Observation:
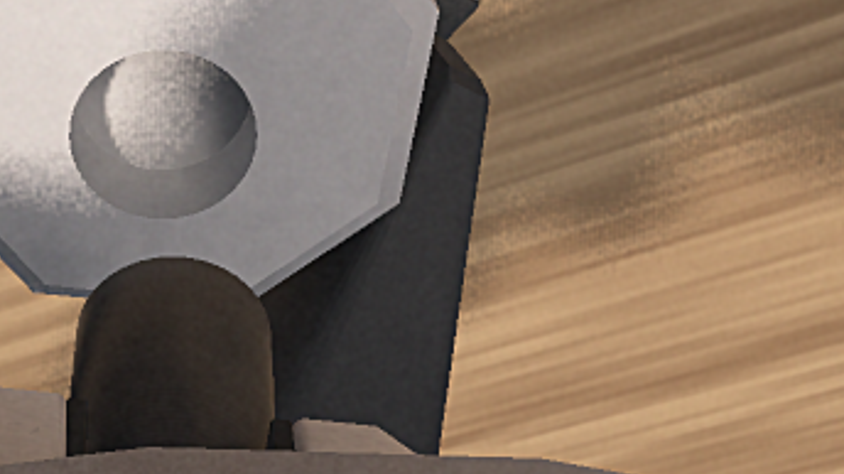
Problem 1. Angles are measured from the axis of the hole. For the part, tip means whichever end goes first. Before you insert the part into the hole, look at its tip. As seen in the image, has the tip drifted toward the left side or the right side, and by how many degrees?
The right side, 2 degrees
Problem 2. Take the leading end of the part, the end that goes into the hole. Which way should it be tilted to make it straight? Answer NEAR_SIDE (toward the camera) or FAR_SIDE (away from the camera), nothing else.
FAR_SIDE
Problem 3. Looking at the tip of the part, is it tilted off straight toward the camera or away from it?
Toward
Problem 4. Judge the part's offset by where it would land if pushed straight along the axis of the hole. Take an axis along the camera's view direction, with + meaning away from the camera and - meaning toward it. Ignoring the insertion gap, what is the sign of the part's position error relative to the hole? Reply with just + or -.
+
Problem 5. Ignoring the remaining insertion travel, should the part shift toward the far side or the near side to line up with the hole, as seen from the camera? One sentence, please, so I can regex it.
It should shift toward the near side.
